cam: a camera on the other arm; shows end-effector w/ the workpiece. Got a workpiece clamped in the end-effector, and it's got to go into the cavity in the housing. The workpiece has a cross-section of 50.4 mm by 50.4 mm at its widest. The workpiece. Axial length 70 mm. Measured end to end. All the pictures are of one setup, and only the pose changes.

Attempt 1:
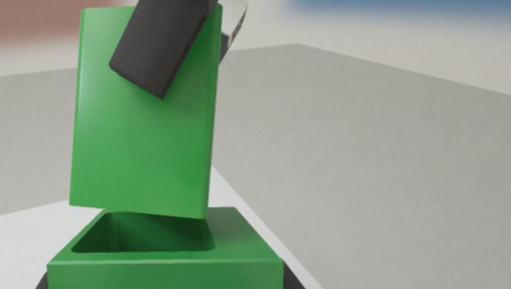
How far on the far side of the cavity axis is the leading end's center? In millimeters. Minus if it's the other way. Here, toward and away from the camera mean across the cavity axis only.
-0.5

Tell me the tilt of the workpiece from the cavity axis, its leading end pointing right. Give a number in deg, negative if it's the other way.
-7

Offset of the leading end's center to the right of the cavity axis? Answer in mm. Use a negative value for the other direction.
+0.8

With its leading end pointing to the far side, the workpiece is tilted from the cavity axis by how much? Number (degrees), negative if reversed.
-7

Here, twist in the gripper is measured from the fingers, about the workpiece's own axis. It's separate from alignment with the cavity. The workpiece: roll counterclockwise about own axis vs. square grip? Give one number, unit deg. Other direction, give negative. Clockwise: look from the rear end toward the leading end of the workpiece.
0

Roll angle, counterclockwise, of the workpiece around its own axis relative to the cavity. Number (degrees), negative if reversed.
-8

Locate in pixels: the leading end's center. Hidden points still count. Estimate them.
(149,204)

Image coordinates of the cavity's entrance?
(148,226)

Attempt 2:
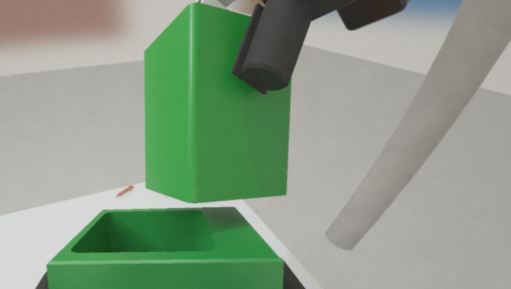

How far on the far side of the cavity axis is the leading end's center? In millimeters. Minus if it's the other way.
+16.2

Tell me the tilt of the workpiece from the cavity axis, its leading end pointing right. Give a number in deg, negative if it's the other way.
-2

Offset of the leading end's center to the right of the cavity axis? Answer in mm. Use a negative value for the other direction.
+28.7

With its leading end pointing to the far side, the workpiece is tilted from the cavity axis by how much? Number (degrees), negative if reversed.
-3

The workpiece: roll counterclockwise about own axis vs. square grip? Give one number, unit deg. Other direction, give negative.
0

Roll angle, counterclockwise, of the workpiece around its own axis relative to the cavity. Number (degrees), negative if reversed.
+27

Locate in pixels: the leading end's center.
(209,191)

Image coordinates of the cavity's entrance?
(148,226)

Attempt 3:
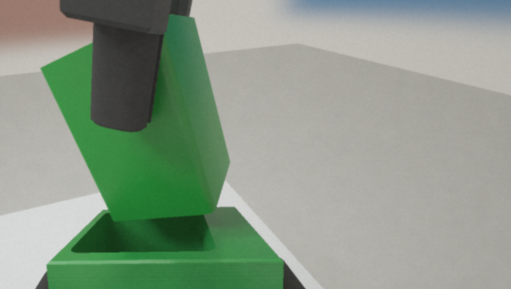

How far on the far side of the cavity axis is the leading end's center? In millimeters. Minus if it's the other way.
+18.4

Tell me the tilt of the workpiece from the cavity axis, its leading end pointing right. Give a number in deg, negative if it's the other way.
+17

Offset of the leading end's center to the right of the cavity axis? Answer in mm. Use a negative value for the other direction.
+13.1

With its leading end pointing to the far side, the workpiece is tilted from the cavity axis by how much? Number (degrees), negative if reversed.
+14

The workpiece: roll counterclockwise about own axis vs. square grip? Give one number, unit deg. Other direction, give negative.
-11

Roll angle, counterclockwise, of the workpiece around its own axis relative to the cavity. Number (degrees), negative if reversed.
-21

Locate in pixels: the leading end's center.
(174,188)

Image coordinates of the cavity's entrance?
(148,226)
